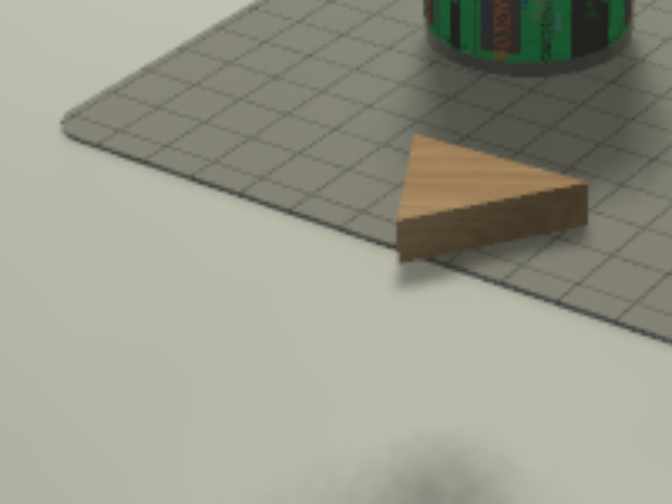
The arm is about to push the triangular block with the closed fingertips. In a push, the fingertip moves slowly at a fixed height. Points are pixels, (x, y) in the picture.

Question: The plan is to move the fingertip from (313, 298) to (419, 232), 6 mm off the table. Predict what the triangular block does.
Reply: It slides along with almost no turn.
